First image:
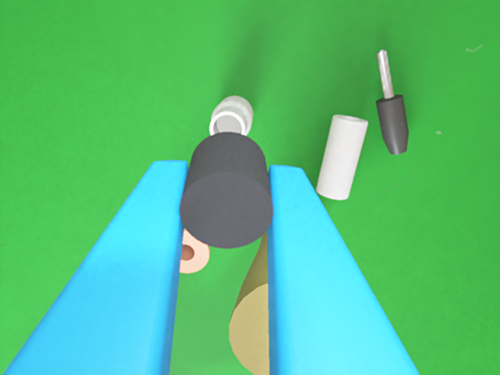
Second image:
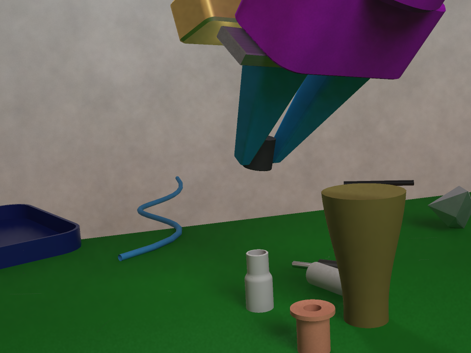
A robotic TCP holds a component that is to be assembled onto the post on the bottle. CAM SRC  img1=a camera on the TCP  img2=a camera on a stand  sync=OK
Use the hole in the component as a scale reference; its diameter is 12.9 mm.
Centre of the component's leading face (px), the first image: [228, 166]
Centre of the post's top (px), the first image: [227, 129]
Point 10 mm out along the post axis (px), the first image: [224, 136]
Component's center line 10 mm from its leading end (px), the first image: [227, 192]
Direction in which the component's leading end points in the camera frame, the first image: [-0.03, -0.52, 0.85]
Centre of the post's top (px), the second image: [257, 252]
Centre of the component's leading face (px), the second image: [257, 167]
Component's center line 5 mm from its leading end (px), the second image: [258, 158]
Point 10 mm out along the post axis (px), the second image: [256, 234]
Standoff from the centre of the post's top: 44.9 mm
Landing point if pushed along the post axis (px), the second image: [261, 249]
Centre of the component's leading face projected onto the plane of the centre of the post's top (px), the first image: [242, 124]
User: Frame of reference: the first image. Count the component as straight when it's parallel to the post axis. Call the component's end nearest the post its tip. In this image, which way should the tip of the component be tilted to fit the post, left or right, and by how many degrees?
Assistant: Right, 4 degrees
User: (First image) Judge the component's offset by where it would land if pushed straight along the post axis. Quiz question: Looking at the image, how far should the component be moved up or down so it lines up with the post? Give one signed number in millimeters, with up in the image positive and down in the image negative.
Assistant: -1.5 mm
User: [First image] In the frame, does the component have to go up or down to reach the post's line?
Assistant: It has to go down in the frame.
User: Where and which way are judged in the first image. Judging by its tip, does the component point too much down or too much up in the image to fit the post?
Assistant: up
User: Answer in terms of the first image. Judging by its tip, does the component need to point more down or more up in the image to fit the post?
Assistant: down
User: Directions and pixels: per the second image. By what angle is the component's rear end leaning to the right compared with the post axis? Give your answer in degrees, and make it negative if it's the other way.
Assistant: 10
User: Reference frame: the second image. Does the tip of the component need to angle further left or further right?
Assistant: Further right
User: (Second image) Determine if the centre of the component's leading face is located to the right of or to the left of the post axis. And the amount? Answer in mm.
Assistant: 2.3 mm right
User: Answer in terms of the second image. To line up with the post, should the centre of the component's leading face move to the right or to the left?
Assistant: Left
